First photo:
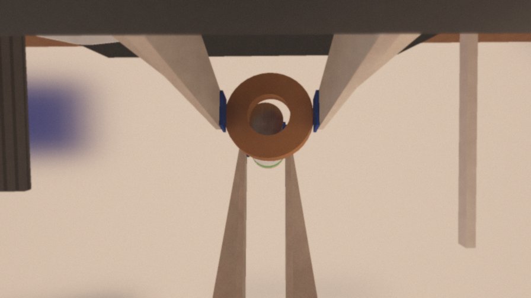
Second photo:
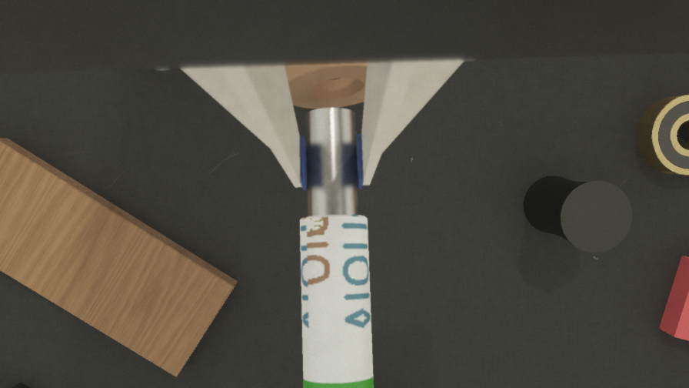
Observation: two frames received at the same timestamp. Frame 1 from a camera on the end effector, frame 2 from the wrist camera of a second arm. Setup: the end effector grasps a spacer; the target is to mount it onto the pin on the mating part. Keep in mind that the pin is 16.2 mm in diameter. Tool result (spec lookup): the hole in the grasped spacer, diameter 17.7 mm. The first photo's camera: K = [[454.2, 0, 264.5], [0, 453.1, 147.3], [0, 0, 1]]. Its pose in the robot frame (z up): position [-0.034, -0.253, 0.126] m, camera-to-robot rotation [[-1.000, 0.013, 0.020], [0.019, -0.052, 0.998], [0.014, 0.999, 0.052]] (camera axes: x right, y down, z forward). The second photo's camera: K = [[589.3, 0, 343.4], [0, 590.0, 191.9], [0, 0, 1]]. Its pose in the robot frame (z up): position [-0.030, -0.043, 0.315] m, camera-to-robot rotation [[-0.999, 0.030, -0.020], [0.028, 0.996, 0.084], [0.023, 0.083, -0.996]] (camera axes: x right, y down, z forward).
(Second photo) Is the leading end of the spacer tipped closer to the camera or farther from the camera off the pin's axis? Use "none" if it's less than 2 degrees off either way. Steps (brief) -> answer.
Leading end at (337, 88)
10 mm back along its center line: (332, 59)
If it were straight, that would be at (336, 58)
The difference has a component of 0.7 px farther from the camera
At about 1.09 px/mm, that's 0.7 / 1.09 = 0.6 mm
Its rear end leans asin(0.6 / 10) = 3° that way, so its leading end points closer to the camera
So: Closer
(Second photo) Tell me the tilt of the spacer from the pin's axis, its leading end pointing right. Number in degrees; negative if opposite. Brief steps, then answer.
Leading end at (337, 88)
10 mm back along its center line: (332, 59)
If it were straight, that would be at (336, 58)
The difference has a component of 3.1 px left
At about 3.1 px/mm, that's 3.1 / 3.1 = 1.0 mm
Its rear end leans asin(1.0 / 10) = 6° that way, so its leading end points right
So: 6
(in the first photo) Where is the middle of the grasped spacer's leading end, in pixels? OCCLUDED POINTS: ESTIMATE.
(270, 119)
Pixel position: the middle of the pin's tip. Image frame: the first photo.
(265, 120)
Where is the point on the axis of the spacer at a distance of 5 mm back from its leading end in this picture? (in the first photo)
(268, 115)
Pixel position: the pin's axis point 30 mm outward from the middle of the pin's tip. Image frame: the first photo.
(263, 102)
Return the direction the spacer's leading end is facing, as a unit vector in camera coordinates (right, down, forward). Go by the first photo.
[0.12, 0.22, 0.97]
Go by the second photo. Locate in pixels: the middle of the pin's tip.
(330, 114)
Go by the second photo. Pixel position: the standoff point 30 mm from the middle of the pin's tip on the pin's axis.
(327, 25)
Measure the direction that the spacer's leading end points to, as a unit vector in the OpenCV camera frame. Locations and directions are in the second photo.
[0.13, 0.97, -0.19]
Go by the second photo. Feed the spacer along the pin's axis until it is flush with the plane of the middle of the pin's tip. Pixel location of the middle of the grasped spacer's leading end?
(337, 113)
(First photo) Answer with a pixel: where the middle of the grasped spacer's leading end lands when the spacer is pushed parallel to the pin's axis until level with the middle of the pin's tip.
(270, 123)
